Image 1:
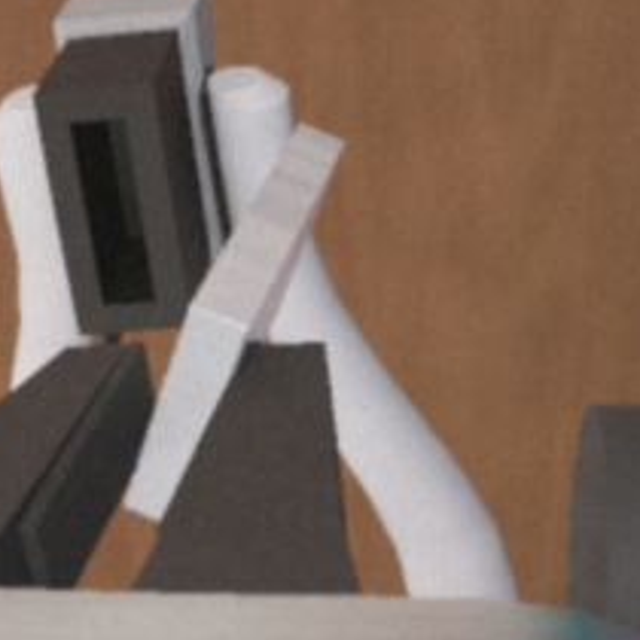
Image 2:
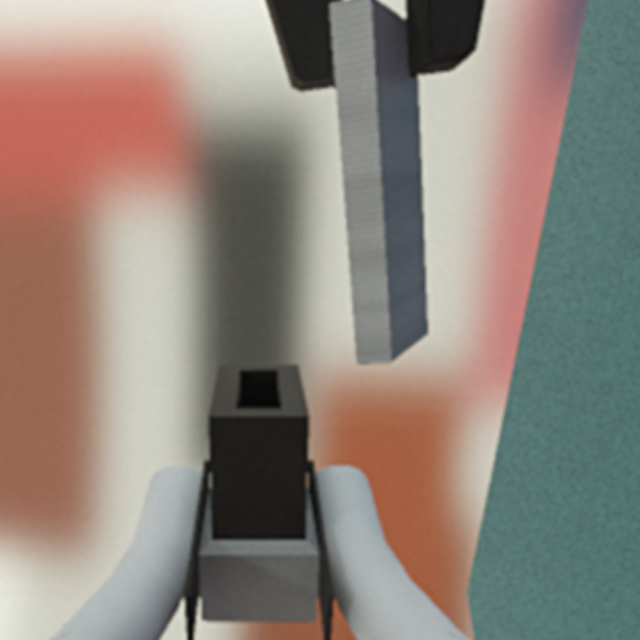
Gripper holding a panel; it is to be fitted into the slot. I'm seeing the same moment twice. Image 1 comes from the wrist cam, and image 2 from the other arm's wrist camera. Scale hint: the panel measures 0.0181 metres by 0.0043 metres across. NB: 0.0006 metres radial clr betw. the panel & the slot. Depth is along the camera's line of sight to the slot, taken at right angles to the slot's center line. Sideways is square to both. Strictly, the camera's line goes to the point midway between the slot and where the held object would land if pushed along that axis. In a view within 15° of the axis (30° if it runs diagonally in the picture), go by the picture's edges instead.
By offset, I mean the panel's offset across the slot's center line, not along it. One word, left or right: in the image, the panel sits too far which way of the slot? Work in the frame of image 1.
right
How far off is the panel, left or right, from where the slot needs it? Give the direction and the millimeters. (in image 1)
16 mm right
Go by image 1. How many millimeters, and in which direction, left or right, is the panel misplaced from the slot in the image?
16 mm, right
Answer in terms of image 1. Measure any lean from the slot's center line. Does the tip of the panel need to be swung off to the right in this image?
No.
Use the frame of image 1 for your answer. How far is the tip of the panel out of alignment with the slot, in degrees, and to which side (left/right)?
7 degrees, right
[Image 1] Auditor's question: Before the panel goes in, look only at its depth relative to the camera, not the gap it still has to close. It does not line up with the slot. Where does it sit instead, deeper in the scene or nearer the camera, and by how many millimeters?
Nearer the camera, 7 mm
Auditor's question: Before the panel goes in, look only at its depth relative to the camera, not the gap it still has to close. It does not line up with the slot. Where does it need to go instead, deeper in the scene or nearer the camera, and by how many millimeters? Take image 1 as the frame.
Deeper in the scene, 7 mm
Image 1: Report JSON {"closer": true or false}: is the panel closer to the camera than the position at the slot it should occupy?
{"closer": true}
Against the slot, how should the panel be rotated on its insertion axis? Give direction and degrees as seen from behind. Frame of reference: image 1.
Anticlockwise 26°
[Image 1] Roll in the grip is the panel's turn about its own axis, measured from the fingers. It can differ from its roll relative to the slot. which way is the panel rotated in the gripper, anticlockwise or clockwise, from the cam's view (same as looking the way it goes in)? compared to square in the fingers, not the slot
clockwise
